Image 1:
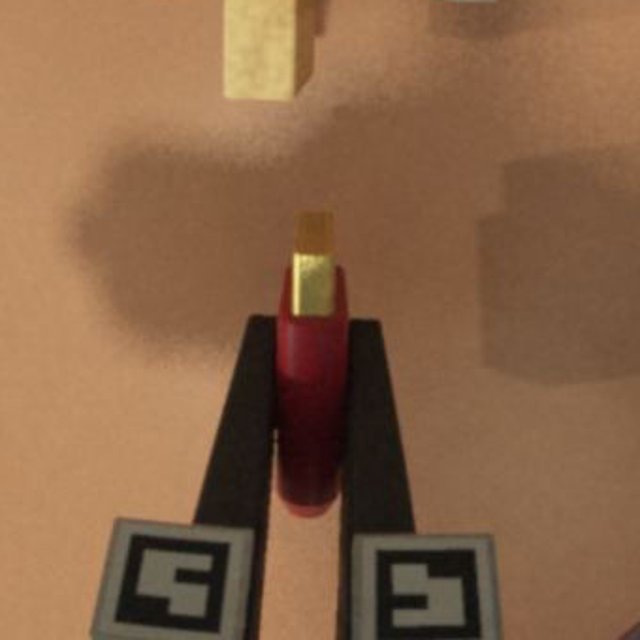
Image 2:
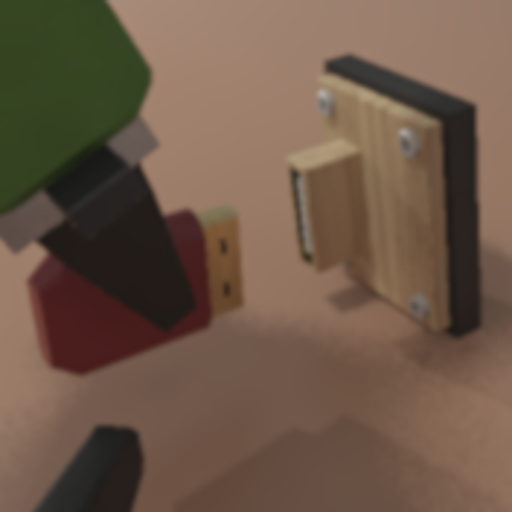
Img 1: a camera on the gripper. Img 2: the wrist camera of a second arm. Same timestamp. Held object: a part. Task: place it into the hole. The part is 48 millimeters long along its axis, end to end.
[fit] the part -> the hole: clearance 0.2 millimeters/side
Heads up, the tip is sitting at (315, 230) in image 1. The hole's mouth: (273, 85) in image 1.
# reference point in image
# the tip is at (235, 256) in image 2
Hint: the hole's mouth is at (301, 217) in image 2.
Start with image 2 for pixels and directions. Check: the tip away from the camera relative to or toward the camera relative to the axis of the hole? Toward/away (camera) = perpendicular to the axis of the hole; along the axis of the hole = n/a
toward
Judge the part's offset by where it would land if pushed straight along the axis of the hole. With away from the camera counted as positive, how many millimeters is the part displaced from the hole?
-6.8 mm
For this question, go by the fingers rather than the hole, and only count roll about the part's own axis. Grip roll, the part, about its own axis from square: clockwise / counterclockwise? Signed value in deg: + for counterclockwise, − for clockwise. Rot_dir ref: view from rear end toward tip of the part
0
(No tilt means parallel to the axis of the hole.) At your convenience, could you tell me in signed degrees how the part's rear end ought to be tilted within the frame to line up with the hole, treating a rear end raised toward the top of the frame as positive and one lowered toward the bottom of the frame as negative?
-2°
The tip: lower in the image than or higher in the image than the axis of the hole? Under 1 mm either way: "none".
lower
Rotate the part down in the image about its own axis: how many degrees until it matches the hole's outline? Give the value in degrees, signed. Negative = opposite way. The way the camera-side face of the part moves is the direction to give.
-4
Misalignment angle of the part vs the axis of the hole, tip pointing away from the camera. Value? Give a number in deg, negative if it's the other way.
3
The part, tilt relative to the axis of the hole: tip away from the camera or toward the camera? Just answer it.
away
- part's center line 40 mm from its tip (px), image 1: (310, 445)
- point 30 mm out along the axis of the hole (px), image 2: (197, 256)
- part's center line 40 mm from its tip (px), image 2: (76, 311)
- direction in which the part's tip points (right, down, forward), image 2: [0.79, -0.29, 0.54]
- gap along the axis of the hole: 23.3 mm
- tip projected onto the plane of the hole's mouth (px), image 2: (316, 224)
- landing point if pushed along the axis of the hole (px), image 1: (320, 88)
